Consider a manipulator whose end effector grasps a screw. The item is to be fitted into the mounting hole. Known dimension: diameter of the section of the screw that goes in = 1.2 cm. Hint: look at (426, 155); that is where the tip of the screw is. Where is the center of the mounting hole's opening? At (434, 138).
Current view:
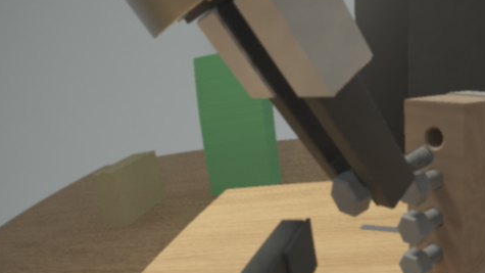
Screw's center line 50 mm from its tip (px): (362, 187)
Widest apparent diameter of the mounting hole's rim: 21 px
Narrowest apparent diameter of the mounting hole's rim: 16 px
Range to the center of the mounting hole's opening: 23.0 cm
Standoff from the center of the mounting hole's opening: 12.7 mm
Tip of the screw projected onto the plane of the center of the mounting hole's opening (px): (438, 151)
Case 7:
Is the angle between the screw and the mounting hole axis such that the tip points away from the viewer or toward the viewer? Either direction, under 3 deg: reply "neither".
Toward
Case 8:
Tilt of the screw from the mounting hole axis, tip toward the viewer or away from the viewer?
Toward
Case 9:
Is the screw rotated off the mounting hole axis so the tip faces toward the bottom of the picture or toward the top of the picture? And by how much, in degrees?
Up, 7 deg
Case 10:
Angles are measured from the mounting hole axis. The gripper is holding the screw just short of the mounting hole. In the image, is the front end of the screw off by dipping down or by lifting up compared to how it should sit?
up
